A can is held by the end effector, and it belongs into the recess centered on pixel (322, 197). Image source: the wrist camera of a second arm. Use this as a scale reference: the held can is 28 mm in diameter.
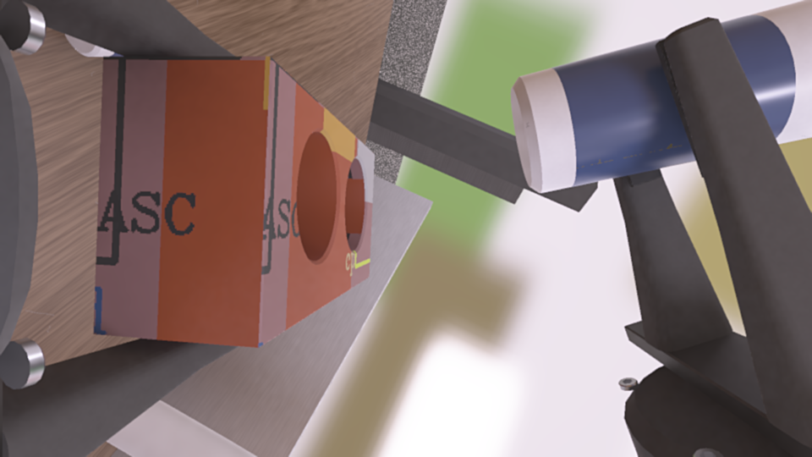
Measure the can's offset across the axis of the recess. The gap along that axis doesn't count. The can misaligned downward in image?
No
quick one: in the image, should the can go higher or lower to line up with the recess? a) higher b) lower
b
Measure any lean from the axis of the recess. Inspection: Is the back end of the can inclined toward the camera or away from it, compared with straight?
The back end is inclined 4.3° toward the camera.
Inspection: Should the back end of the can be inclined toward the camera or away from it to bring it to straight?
The back end should be inclined 4.3° away from the camera.
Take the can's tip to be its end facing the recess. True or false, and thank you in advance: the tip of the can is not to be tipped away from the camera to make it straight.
True
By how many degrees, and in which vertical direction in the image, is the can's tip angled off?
14.6° down
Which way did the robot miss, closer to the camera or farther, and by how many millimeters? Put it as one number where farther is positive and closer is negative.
+2.8 mm
